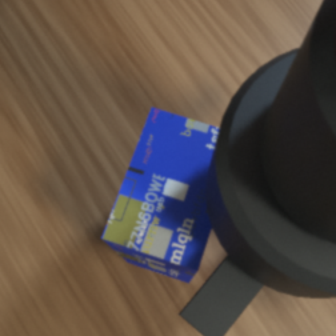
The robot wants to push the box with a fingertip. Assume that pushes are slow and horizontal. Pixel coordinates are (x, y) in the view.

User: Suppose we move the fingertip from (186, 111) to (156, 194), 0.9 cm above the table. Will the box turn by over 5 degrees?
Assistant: Yes.
